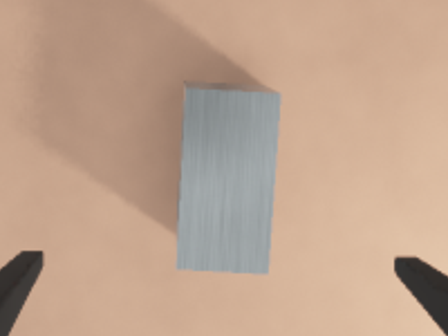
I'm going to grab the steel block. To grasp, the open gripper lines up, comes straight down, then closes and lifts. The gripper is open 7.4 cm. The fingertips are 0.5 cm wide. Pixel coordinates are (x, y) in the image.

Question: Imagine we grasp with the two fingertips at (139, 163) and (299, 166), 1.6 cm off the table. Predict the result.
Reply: It's held firmly, and lifts cleanly.
